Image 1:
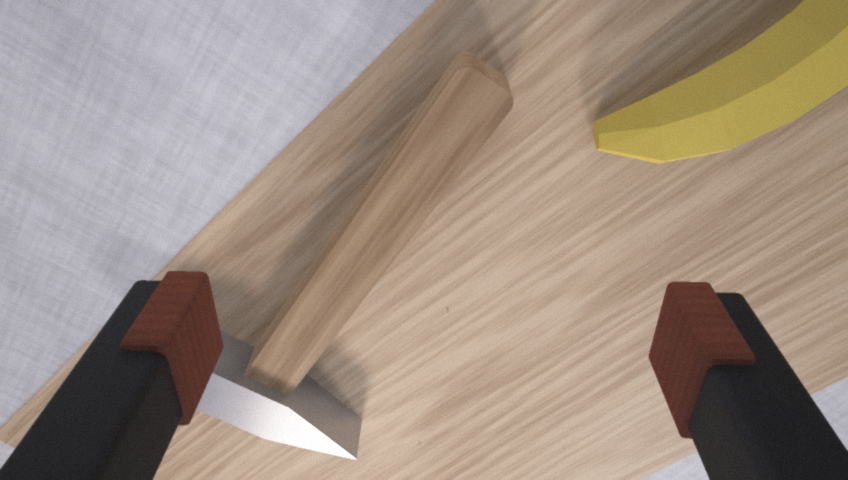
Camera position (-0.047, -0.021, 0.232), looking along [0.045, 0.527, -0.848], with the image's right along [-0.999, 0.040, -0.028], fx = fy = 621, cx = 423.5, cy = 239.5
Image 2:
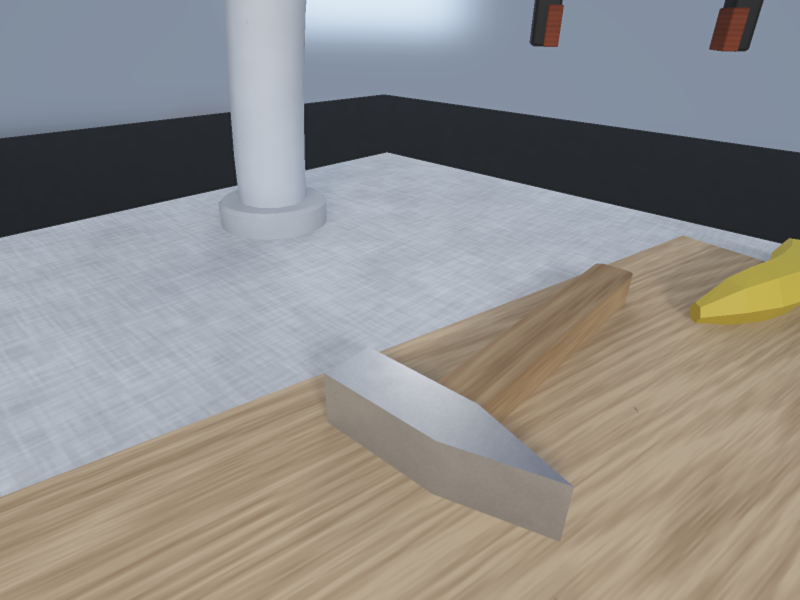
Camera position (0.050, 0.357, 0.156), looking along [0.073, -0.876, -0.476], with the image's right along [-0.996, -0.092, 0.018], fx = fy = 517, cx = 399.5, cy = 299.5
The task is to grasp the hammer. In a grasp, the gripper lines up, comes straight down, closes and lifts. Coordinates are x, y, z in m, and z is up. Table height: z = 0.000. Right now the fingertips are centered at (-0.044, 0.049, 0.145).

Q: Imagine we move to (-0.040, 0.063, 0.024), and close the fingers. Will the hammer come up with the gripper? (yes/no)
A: no

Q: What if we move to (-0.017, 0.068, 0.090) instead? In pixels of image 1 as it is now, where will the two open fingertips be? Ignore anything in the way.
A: (198, 239) and (487, 245)

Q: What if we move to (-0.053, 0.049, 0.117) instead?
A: (297, 230) and (661, 237)
